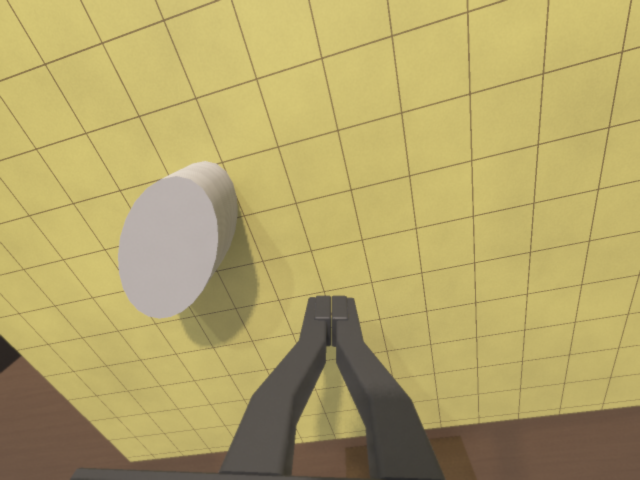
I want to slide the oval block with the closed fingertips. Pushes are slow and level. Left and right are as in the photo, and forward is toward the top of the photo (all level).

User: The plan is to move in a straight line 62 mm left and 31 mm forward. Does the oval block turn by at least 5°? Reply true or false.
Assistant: false

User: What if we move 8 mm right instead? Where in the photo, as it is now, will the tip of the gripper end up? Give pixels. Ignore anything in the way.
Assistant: [347, 309]

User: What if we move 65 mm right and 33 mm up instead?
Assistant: [501, 372]

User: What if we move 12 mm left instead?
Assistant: [306, 308]

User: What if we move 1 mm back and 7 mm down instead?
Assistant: [331, 301]
